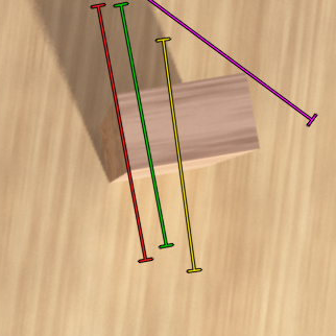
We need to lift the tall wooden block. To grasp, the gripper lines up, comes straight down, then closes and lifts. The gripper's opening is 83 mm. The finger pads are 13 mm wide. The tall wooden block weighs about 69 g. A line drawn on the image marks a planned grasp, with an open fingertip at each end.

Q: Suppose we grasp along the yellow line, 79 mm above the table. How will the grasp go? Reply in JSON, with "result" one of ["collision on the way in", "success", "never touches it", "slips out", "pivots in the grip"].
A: {"result": "success"}
